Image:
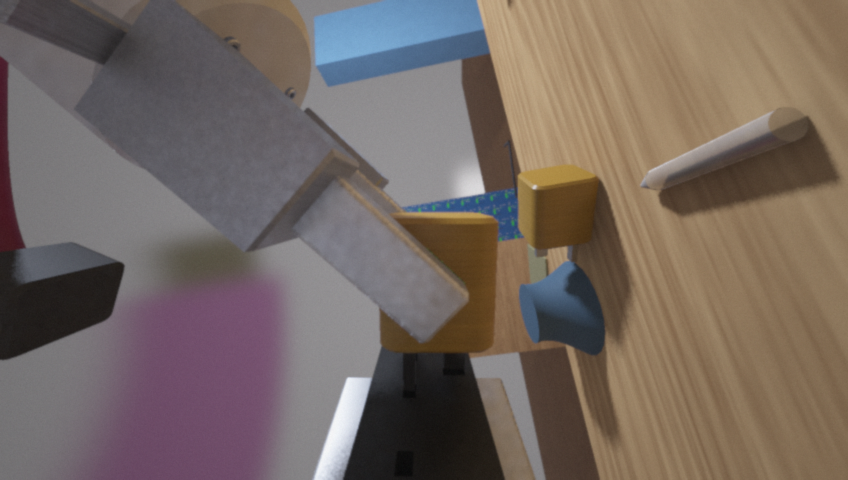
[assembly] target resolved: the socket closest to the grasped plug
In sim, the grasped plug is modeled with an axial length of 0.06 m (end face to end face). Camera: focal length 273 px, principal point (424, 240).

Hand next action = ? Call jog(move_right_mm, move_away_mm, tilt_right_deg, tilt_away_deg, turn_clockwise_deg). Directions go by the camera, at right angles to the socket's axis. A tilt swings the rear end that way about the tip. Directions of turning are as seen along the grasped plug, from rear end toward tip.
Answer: jog(0.0, 0.0, 0, 0, 0)
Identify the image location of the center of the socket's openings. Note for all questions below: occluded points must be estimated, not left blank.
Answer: (434, 371)
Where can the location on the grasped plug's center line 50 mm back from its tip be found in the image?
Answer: (435, 242)
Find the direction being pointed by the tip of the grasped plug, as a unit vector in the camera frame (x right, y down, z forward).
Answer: [0.00, 0.99, 0.15]
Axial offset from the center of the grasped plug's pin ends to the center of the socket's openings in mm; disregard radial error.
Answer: 2.2 mm
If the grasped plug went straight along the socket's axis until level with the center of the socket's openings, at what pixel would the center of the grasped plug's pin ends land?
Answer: (434, 371)
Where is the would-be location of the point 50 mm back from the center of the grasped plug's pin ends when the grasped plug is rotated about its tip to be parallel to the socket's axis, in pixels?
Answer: (435, 242)
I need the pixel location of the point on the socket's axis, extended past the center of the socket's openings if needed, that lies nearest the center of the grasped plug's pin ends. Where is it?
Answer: (434, 366)
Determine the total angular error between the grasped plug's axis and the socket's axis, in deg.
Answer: 0°
